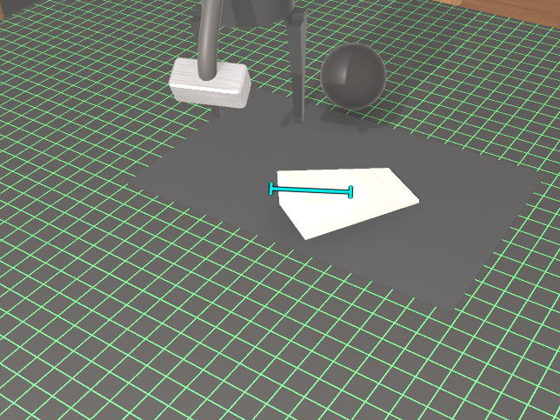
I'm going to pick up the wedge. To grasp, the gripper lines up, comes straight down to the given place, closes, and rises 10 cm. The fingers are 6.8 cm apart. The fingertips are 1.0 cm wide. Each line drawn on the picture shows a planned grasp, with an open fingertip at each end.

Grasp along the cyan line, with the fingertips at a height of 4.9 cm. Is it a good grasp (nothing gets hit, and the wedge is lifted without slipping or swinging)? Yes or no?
No
